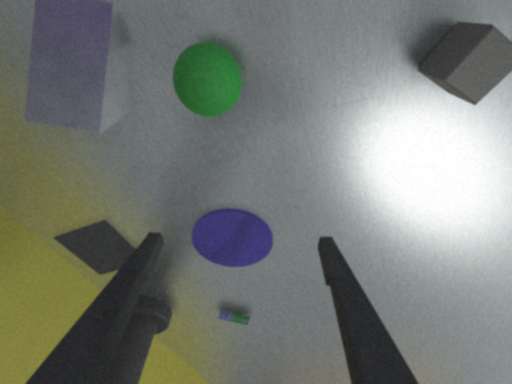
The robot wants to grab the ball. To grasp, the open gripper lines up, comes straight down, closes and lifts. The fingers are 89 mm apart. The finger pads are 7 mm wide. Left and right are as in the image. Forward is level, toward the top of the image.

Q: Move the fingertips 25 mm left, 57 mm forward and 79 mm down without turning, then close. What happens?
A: It's held firmly, and lifts cleanly.

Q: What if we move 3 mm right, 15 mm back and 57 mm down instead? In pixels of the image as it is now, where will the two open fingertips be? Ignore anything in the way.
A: (193, 197) and (306, 200)

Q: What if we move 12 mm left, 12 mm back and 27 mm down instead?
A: (162, 220) and (291, 223)

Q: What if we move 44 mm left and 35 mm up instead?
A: (46, 291) and (236, 297)

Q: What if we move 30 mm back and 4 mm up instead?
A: (171, 275) and (312, 279)
